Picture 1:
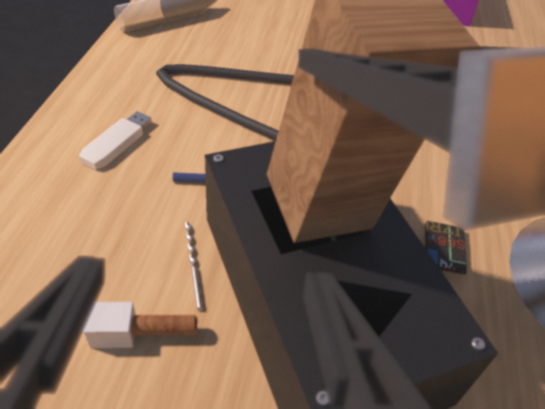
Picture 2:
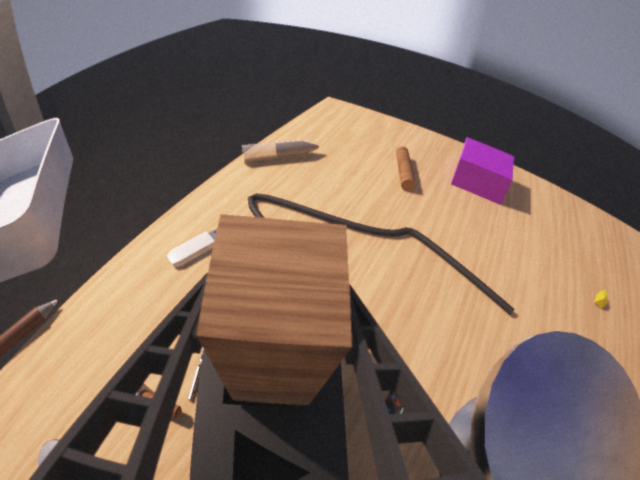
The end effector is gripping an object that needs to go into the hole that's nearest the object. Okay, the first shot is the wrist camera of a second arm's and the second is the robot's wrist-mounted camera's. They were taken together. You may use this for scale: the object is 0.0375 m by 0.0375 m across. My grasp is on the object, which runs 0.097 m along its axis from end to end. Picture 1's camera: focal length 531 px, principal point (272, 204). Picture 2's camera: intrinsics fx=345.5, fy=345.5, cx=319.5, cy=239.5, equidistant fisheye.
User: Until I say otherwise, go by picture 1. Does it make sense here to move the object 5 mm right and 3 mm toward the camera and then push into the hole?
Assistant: Not yet. That move goes the wrong way. Swing the object's tail end 7° left and 4° away from the camera, pivoting on its lower end. Shift the object 5 mm left and 3 mm toward the camera. Then guide it straight in.

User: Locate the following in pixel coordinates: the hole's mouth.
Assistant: (305, 211)

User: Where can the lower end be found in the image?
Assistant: (318, 201)

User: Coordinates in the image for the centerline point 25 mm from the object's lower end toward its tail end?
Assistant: (334, 164)

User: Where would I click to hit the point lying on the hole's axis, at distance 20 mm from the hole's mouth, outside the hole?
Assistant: (310, 180)

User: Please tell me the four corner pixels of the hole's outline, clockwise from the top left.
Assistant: (250, 190), (326, 174), (363, 233), (280, 254)

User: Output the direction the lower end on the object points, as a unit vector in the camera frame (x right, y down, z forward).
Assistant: [-0.18, 0.60, 0.78]

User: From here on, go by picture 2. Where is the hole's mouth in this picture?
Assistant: (261, 371)

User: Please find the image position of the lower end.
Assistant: (272, 367)

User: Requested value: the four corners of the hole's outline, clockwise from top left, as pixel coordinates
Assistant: (229, 337), (298, 339), (299, 406), (222, 403)

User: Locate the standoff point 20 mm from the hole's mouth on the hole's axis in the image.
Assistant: (258, 356)

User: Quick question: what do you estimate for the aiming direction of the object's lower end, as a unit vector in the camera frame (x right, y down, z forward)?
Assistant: [-0.14, 0.58, 0.80]

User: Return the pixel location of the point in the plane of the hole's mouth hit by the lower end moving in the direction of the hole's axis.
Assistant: (273, 371)

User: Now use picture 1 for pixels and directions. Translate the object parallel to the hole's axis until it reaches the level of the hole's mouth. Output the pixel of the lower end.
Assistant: (317, 208)
